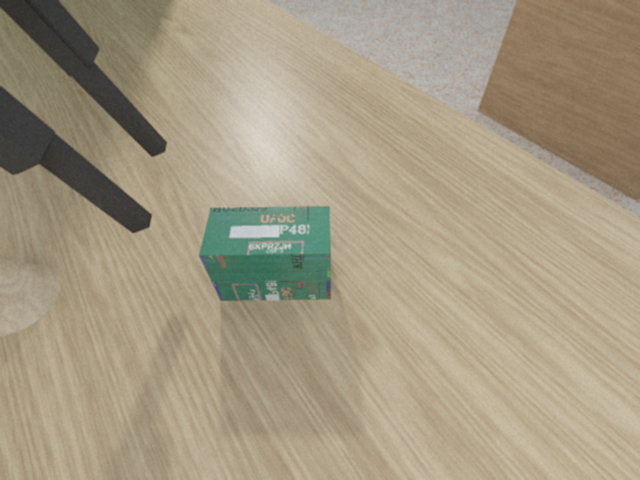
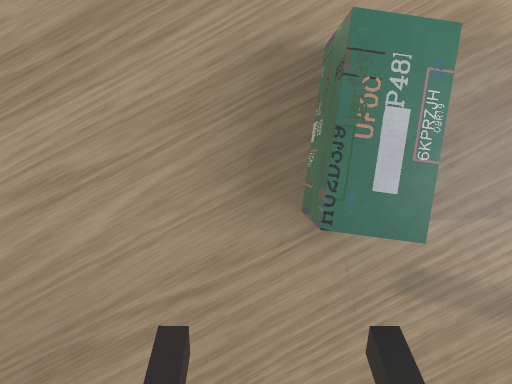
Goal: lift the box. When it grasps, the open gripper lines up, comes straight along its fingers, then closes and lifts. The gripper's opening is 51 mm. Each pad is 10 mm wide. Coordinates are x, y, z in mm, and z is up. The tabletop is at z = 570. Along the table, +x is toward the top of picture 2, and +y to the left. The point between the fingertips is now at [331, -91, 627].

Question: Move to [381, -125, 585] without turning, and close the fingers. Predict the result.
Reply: It's held firmly, and lifts cleanly.
